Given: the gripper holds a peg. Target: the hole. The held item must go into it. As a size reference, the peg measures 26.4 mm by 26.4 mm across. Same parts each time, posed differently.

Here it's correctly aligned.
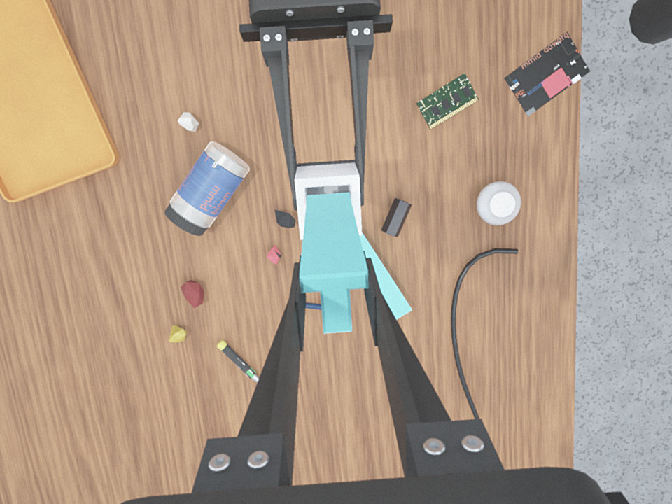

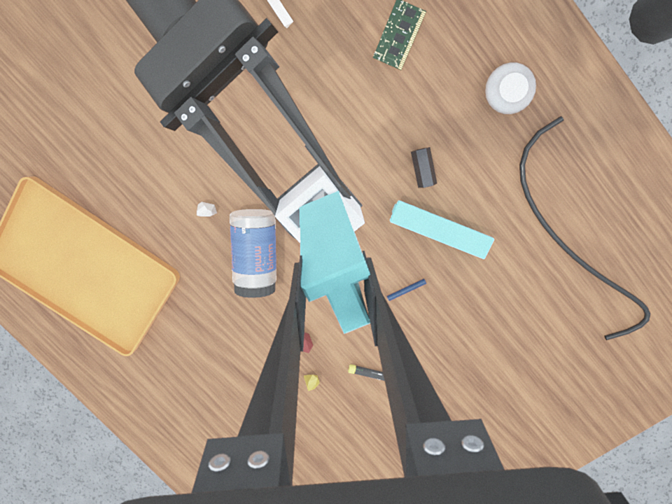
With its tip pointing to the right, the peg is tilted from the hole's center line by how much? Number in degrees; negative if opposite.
-2.6

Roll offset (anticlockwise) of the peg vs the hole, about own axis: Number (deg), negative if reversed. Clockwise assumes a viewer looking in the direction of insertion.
-17.7

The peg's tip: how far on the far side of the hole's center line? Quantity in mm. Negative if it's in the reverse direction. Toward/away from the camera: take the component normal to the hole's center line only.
-4.1

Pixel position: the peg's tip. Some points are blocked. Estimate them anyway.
(326, 217)

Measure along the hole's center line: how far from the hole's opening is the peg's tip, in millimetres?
7.2 mm

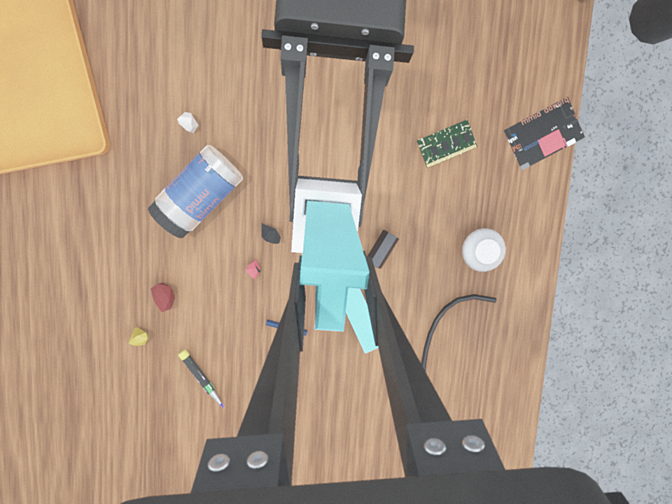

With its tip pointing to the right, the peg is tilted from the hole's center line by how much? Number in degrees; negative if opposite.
+0.1

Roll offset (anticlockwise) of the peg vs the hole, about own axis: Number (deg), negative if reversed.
0.0

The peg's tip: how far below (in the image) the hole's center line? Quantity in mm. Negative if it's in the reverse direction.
-1.3

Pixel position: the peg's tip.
(326, 222)

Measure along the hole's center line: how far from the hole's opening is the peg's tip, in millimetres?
1.3 mm
